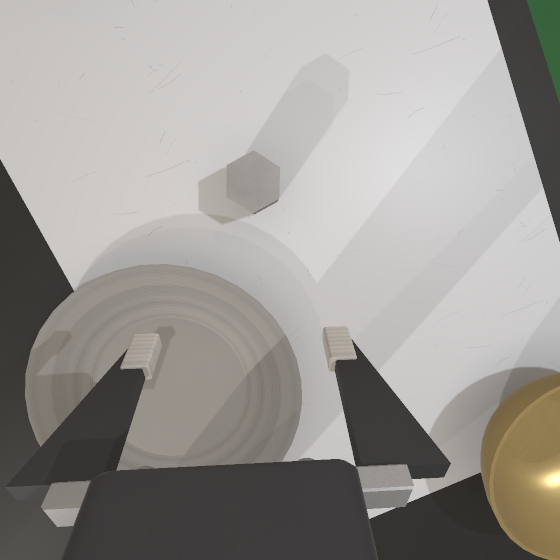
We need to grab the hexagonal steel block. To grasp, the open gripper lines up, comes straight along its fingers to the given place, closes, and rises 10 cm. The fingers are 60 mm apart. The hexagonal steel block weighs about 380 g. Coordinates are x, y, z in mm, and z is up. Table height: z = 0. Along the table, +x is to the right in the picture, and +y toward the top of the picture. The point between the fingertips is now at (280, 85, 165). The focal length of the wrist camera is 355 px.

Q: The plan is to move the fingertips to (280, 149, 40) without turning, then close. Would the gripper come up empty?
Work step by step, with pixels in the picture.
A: Open fingertips: (208, 190) and (295, 188)
Their height above the table: 40 mm
Way in: clear.
The fingers overlap it by 4 mm from their tips.
Width at the pads: 36 mm
Once gripped, the pads press on it head-on.
Weight: about 380 g
Center of mass: (254, 185)
The pads can hold that.
Answer: No

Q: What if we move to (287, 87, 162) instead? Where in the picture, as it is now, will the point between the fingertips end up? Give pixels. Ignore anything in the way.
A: (261, 329)

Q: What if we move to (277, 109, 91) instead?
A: (244, 253)

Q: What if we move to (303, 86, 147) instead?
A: (299, 321)

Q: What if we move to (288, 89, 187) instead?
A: (262, 347)

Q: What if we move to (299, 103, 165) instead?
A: (293, 289)

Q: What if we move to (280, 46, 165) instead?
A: (244, 433)

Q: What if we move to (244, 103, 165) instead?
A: (141, 291)

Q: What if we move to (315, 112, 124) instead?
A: (320, 253)
